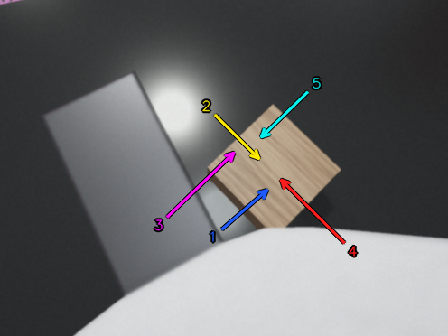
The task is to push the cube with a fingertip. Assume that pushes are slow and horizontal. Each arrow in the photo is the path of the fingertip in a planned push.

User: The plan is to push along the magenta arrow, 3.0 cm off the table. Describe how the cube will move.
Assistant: It slides, and turns clockwise by about 35° (seen from above).
